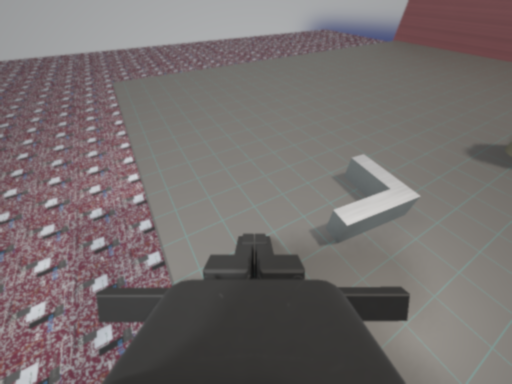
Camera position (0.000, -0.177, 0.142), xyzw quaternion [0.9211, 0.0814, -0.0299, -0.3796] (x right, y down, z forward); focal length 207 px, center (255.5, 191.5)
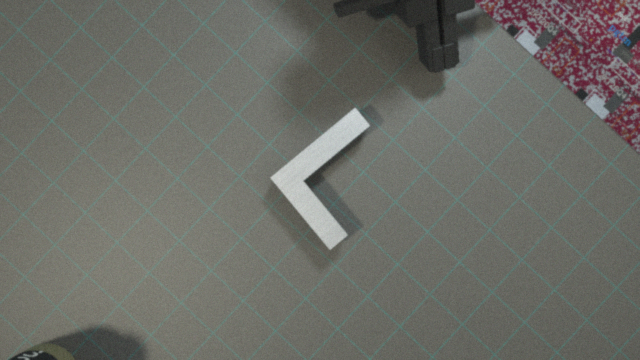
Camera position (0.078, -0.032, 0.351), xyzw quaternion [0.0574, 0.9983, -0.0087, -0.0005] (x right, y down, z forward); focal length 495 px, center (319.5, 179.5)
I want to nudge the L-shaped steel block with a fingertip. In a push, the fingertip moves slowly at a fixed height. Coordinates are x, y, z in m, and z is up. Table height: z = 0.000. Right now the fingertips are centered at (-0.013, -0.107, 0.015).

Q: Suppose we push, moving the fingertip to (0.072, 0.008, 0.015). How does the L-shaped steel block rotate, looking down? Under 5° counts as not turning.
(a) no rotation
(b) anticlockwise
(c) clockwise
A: c
